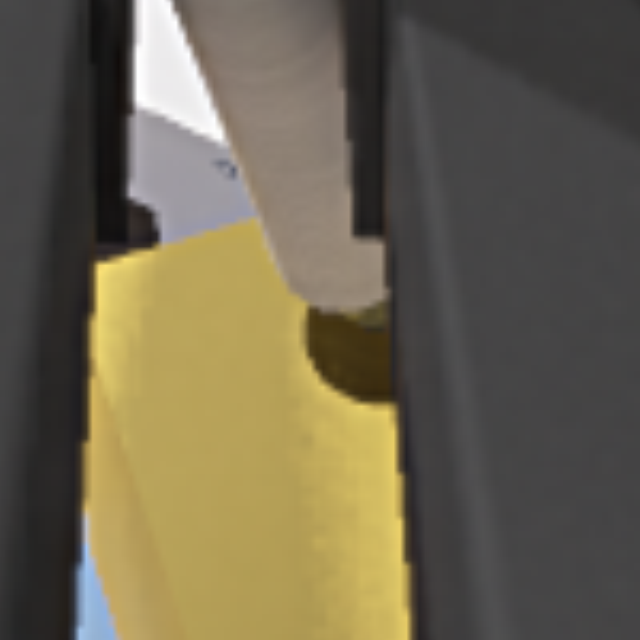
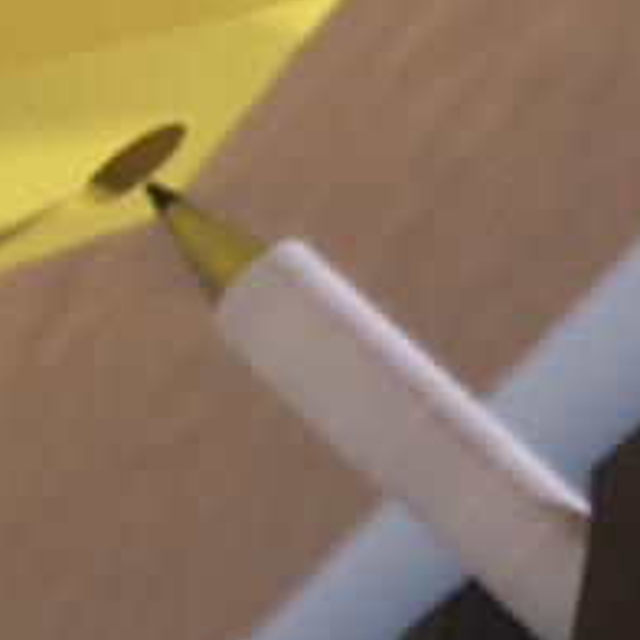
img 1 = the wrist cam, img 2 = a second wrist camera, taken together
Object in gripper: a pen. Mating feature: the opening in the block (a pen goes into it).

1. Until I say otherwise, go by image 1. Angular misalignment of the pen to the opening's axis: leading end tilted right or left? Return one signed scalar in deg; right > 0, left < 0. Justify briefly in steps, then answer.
Leading end at (377, 327)
30 mm back along its center line: (306, 128)
If it were straight, that would be at (388, 86)
The difference has a component of 79.5 px left
At about 15.53 px/mm, that's 79.5 / 15.53 = 5.1 mm
Its rear end leans asin(5.1 / 30) = 10° that way, so its leading end points right
Answer: +10
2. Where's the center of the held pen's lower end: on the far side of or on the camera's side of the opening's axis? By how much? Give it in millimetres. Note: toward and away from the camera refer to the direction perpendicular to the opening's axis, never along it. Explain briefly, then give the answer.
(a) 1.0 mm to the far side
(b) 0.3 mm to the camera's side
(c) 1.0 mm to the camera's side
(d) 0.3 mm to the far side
Image 1: leading end at (377, 327), opening at (381, 334)
Image 2: leading end at (148, 184), opening at (132, 165)
Let g be the gap along the axis, d the offset away from image 1's camera, and s the offset to the right in image 1
s ≈ -0.3 mm
In image 1 it looks 0.4 mm out along the axis: 0.5 g + 0.87 d = 0.4
In image 2 it looks 2.1 mm out along the axis: 0.95 g + 0.29 d + 0.09 s = 2.1
Solving: g = 2.5 mm, d = -1.0 mm
Answer: c
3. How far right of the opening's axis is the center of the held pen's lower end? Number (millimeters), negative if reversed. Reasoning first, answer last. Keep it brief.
Leading end at (377, 327), opening at (381, 334)
Gap along the axis ≈ 2.5 mm
Pushed straight in, it lands at (376, 345)
Its miss has a component of 4.1 px left
Scale that way ≈ 13.98 px/mm
Offset = 4.1 / 13.98 = 0.3 mm
Answer: -0.3
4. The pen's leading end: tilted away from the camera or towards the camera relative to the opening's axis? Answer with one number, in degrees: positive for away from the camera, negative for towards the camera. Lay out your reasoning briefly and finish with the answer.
Leading end at (377, 327)
30 mm back along its center line: (306, 128)
If it were straight, that would be at (388, 86)
The difference has a component of 41.4 px towards the camera
At about 13.27 px/mm, that's 41.4 / 13.27 = 3.1 mm
Its rear end leans asin(3.1 / 30) = 6° that way, so its leading end points away from the camera
Answer: +6
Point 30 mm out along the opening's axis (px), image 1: (392, 96)
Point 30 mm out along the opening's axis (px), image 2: (348, 437)
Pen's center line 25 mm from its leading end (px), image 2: (352, 375)
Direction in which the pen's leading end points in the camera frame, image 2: [-0.73, -0.62, 0.29]
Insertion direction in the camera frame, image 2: [-0.64, -0.75, 0.17]
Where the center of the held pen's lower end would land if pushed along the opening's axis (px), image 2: (130, 162)
